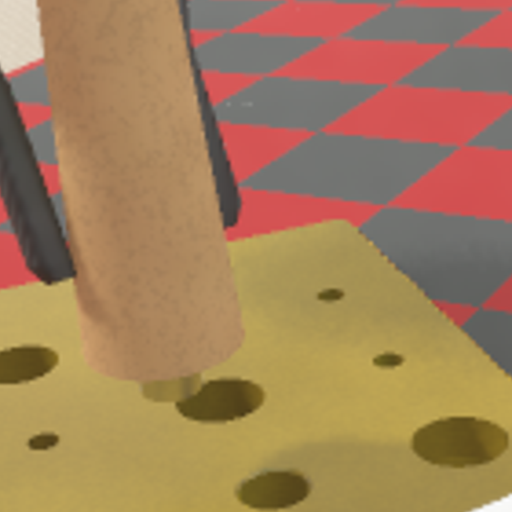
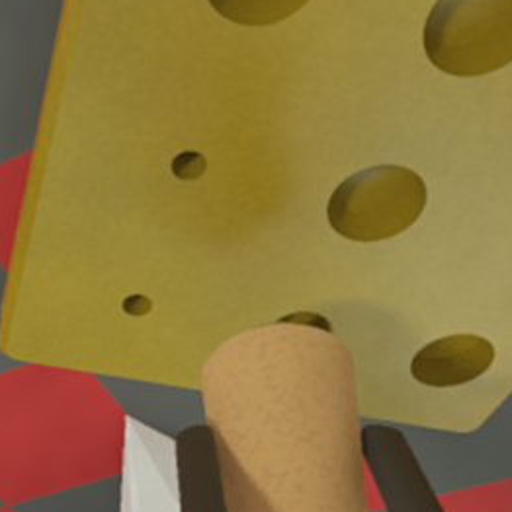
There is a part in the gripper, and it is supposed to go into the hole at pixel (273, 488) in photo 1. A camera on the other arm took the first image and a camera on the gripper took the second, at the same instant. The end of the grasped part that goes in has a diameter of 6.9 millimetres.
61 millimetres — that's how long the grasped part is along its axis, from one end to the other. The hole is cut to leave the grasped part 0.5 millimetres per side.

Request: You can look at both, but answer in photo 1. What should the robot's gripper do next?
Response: Shift the part 9.4 mm to the right and 6.5 mm toward the viewer. Then guide it straight in.
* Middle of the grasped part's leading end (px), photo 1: [171, 387]
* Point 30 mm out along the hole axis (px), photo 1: [241, 218]
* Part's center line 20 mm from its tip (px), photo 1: [141, 205]
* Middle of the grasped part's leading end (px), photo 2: [272, 341]
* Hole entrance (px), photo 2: [299, 334]
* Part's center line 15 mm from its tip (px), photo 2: [285, 446]
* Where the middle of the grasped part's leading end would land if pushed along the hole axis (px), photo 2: [265, 278]
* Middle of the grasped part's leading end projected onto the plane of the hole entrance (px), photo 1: [185, 469]
